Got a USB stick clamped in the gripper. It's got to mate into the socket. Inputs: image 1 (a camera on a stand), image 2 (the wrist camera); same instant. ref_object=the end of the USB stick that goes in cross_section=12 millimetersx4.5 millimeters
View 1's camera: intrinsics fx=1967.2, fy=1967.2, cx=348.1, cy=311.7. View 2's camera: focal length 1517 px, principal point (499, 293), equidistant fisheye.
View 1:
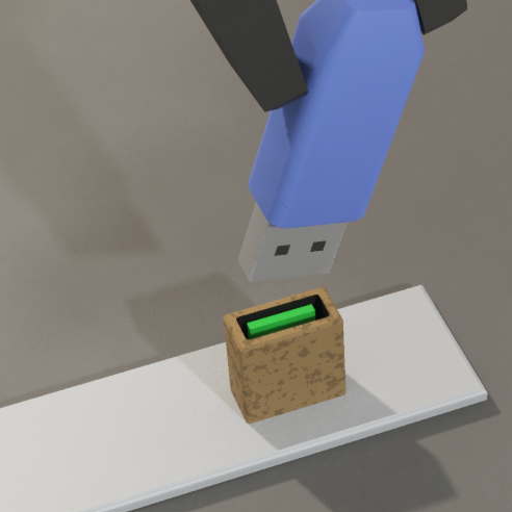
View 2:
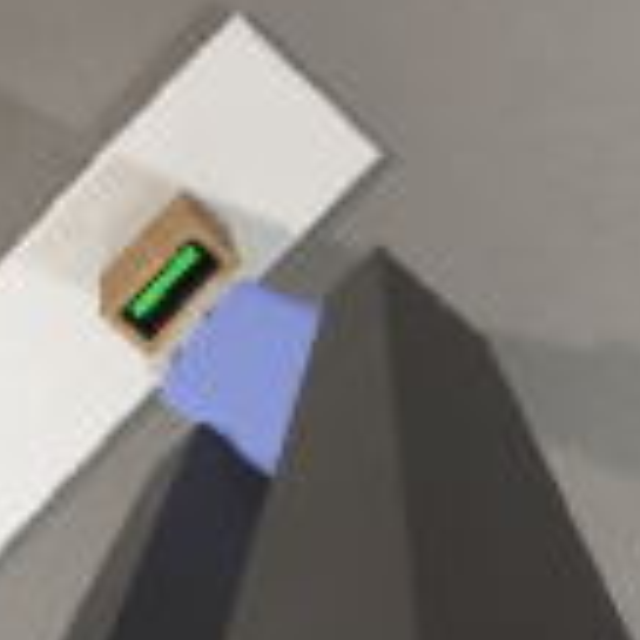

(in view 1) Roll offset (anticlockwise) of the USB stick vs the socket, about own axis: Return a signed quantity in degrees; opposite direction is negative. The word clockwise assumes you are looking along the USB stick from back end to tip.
3
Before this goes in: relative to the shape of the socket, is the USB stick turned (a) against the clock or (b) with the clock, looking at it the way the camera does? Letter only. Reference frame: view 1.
a
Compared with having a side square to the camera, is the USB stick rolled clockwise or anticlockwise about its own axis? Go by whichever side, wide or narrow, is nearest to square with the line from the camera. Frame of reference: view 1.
anticlockwise
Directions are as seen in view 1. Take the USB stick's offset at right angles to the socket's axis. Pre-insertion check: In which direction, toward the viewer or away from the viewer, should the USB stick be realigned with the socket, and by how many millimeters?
Away from the viewer, 2.4 mm
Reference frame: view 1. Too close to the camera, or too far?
Too close.
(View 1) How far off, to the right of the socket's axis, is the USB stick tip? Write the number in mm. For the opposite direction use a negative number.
0.5
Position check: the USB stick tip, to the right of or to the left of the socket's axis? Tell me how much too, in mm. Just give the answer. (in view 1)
right, 0.5 mm
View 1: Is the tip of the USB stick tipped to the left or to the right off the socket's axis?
left
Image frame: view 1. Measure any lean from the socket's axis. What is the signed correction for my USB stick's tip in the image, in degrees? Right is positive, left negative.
17°
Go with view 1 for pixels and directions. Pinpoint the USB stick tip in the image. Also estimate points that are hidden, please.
(283, 267)
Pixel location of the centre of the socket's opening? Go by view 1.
(282, 316)
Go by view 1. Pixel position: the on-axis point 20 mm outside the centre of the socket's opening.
(275, 209)
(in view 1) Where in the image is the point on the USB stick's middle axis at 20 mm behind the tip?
(321, 155)
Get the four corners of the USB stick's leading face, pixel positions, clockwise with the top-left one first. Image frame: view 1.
(236, 259), (316, 251), (329, 274), (249, 283)
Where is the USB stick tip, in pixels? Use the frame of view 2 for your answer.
(192, 338)
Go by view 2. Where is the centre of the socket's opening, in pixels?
(170, 289)
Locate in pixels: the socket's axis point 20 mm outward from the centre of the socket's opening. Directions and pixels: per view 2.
(180, 347)
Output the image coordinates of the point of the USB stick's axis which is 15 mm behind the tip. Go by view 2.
(241, 365)
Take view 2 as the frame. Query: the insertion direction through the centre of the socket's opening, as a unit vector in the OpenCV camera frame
[-0.25, -0.29, 0.92]
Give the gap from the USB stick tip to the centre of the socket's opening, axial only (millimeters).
11.7 mm
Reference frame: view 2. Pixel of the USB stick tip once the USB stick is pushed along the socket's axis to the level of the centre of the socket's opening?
(185, 304)
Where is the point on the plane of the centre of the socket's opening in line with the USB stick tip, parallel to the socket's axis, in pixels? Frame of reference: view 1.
(287, 328)
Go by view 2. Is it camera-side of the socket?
No.
